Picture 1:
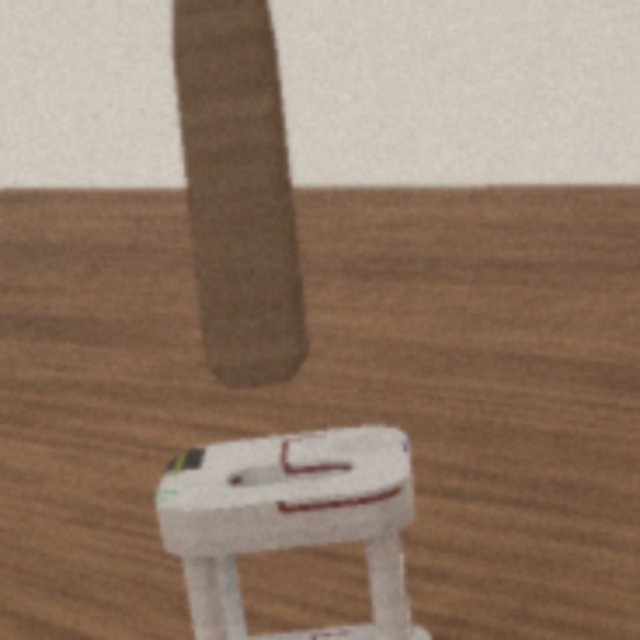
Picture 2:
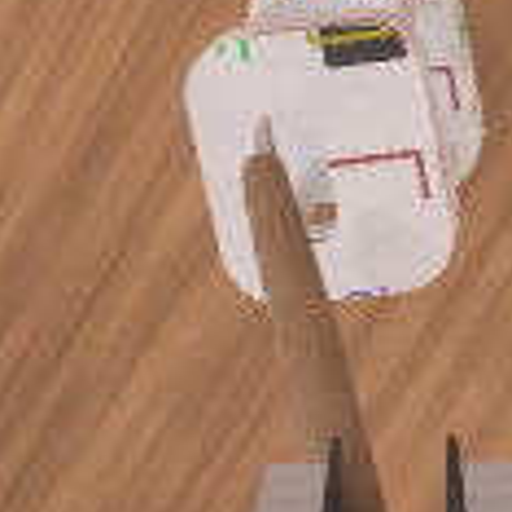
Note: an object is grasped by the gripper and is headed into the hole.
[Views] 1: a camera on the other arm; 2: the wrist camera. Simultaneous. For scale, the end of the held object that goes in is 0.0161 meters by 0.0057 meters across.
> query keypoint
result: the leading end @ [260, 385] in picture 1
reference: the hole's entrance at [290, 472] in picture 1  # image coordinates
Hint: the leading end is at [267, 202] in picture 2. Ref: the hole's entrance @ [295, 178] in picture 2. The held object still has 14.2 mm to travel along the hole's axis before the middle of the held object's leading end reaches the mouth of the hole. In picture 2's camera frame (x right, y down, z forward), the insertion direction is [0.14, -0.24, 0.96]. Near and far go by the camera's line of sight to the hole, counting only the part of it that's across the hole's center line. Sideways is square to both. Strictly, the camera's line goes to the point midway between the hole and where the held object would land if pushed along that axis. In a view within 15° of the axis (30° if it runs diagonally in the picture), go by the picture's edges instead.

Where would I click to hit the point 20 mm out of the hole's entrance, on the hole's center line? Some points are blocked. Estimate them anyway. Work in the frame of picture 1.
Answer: [272, 346]

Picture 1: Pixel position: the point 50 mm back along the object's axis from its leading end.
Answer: [225, 59]

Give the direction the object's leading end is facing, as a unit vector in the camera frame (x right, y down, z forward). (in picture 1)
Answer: [0.10, 0.99, -0.05]

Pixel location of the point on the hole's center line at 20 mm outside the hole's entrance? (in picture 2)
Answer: [260, 242]

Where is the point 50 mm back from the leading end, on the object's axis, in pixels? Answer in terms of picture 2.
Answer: [319, 385]

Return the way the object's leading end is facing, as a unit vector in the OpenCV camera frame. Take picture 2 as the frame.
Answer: [-0.19, -0.18, 0.97]

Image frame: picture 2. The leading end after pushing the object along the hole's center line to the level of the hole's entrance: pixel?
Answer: [292, 160]

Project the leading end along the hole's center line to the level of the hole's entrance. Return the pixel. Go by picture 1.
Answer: [272, 474]

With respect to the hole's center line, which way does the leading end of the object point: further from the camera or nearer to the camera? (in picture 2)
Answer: further

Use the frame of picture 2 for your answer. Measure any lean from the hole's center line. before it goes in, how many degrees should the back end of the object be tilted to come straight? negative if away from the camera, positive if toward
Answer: -12°

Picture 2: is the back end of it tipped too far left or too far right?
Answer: right

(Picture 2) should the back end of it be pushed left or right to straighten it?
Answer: left

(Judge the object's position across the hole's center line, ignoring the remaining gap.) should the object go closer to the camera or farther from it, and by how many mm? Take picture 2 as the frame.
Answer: farther from the camera, 2.1 mm

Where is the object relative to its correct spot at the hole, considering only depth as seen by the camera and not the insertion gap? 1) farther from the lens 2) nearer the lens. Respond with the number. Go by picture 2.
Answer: 2
